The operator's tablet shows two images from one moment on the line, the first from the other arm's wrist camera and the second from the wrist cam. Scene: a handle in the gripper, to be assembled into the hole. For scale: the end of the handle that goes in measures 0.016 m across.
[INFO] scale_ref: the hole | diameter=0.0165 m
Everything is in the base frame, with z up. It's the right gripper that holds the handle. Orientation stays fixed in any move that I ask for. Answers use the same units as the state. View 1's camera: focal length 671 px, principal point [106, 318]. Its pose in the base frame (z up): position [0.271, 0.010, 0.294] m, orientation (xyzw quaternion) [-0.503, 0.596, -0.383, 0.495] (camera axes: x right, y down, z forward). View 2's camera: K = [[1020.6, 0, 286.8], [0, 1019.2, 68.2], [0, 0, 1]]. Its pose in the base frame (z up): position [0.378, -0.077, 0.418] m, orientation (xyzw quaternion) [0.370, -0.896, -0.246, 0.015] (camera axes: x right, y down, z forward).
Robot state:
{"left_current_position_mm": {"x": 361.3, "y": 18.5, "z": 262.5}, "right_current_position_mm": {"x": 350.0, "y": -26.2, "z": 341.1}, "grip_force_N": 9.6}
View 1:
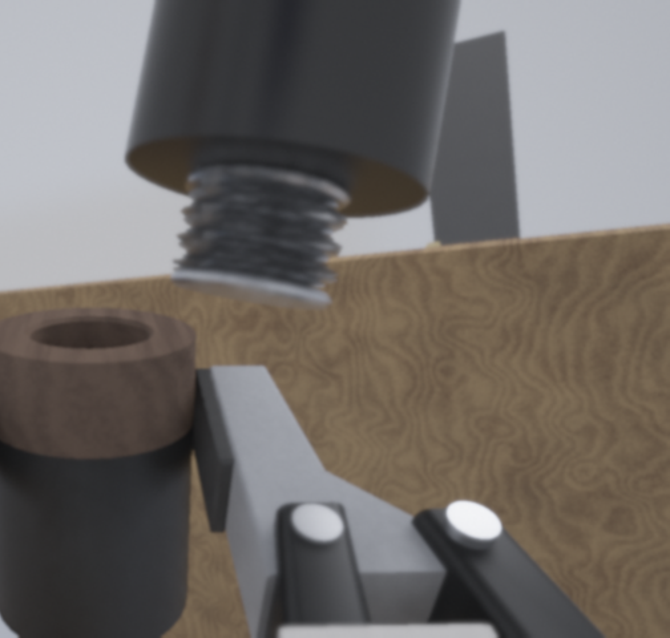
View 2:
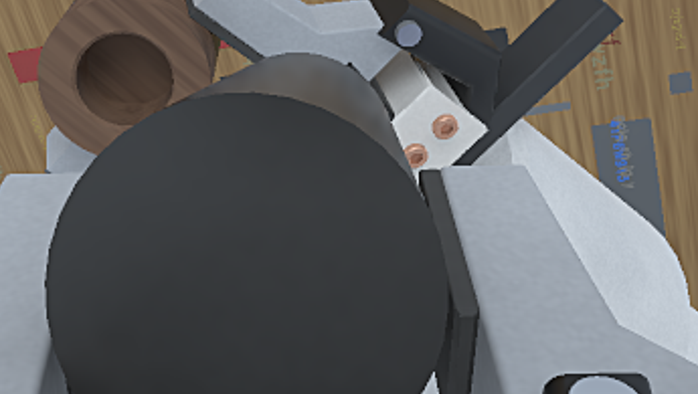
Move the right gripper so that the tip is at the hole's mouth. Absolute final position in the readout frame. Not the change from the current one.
{"x": 375.9, "y": -8.6, "z": 334.8}
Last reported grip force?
9.6 N
